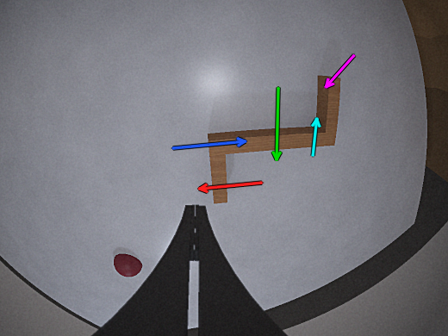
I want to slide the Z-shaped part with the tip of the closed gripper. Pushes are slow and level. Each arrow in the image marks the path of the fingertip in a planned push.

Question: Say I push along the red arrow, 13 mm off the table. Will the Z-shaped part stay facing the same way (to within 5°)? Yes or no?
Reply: No

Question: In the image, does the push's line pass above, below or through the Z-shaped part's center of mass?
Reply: Below it

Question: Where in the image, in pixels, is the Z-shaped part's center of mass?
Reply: (275, 138)

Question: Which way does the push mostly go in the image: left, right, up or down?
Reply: left

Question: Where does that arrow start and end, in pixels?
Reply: From (261, 182) to (199, 188)
